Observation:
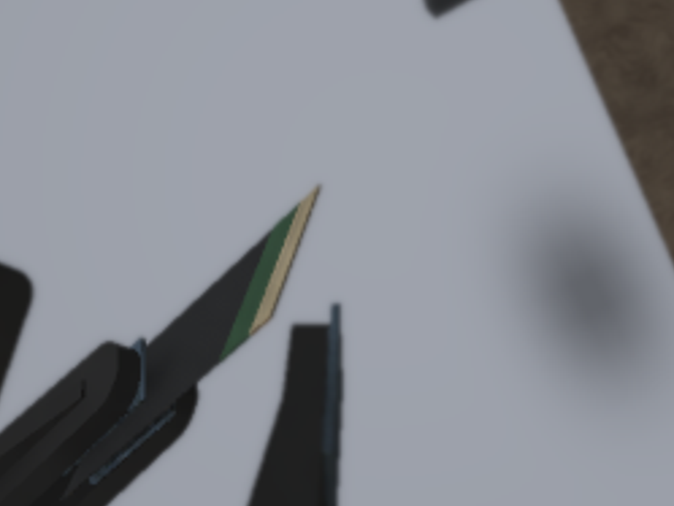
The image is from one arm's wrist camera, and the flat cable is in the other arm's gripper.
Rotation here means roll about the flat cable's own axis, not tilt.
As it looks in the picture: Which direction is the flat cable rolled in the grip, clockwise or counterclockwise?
clockwise
